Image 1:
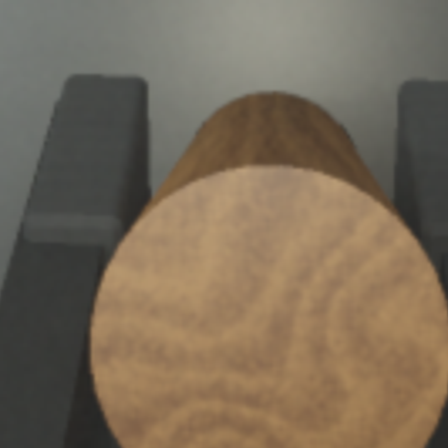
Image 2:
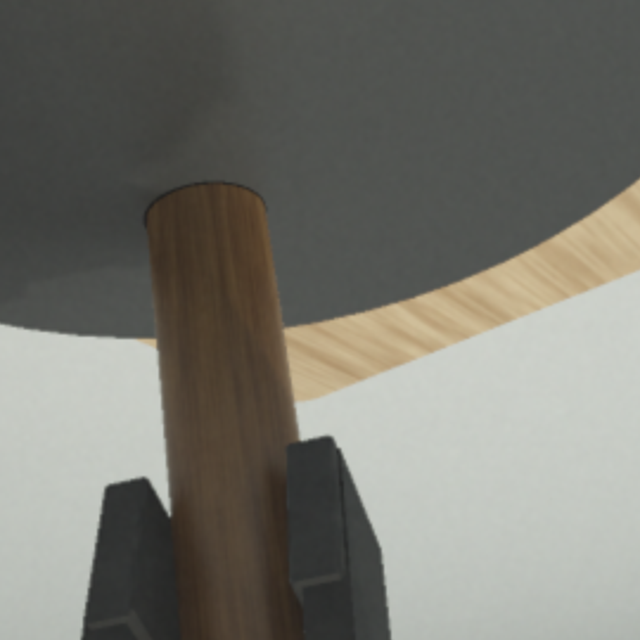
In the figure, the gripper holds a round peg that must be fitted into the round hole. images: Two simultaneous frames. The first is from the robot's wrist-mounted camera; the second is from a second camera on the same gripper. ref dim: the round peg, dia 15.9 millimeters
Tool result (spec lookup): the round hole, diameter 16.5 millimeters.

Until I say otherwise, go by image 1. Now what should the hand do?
It's lined up and straight, so push it straight in.
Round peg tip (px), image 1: (271, 177)
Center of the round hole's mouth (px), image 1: (272, 179)
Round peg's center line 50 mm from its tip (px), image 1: (270, 263)
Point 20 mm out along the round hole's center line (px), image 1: (272, 205)
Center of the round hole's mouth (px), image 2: (205, 216)
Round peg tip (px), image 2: (206, 217)
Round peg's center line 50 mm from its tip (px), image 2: (251, 607)
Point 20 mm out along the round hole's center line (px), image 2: (221, 352)
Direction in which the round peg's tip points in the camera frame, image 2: [-0.13, -0.83, 0.54]
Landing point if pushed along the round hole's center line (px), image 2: (206, 216)
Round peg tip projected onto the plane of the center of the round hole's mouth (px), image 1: (271, 177)
